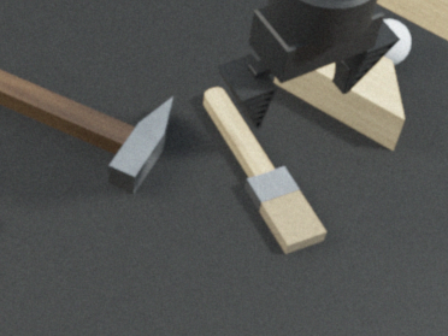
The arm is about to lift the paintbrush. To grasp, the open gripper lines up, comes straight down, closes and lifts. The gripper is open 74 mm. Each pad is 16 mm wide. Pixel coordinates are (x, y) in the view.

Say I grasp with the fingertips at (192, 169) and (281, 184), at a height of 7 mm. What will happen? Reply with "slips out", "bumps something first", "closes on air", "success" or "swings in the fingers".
bumps something first
